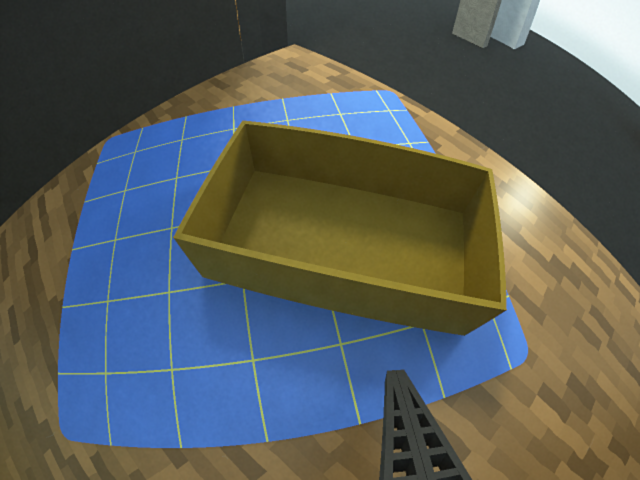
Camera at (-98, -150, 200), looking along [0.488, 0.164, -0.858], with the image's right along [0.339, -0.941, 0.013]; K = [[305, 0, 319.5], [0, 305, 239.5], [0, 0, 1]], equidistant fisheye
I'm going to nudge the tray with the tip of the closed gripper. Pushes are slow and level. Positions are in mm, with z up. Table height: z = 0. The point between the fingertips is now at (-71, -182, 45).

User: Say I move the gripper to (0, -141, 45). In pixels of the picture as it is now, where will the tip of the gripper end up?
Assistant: (358, 237)

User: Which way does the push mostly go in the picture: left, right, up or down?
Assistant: up

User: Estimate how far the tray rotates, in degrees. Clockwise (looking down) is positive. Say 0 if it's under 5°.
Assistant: 0

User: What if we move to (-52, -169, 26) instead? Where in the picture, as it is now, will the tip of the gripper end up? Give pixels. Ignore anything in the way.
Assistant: (373, 341)

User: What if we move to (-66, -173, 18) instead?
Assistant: (371, 367)

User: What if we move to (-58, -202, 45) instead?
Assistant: (435, 361)

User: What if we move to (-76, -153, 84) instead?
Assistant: (343, 354)

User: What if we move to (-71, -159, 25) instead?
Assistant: (346, 366)
